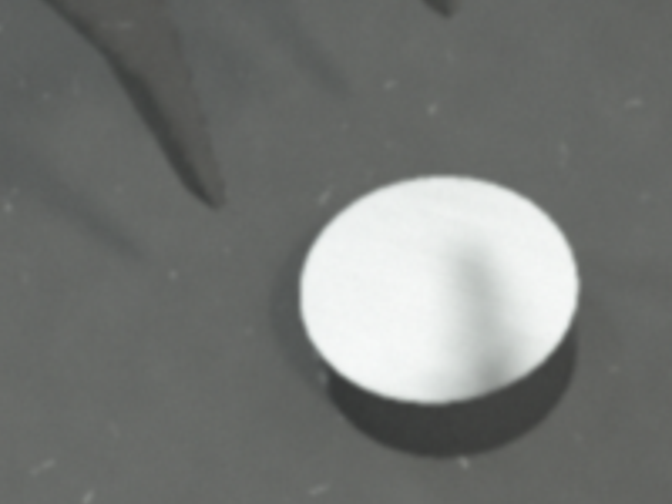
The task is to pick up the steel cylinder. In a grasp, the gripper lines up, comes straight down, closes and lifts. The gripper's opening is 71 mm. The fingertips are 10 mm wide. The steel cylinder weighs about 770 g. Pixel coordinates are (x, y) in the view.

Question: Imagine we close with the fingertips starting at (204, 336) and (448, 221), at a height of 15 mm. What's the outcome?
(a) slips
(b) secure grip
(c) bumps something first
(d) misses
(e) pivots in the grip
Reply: c
